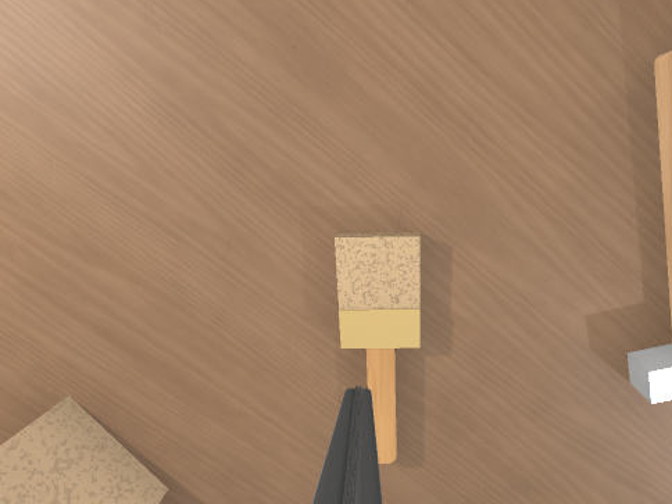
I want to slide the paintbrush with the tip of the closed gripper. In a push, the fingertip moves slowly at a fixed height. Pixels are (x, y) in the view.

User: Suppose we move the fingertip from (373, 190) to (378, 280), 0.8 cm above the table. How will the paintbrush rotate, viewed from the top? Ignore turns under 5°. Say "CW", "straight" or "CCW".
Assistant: straight
